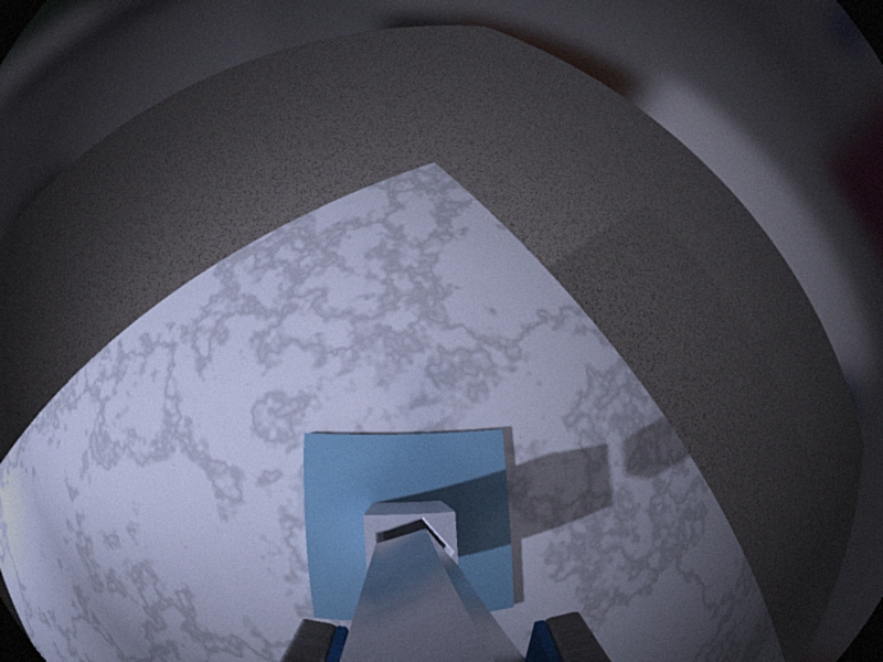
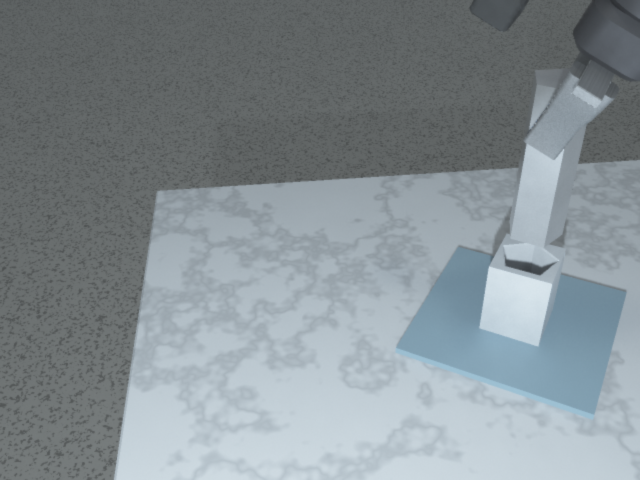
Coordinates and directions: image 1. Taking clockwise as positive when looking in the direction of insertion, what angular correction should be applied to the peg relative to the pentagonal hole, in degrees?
-2°
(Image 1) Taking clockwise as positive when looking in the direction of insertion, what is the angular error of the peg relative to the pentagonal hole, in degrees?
2°
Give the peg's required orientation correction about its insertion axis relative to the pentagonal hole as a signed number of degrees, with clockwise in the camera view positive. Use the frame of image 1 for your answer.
-2°
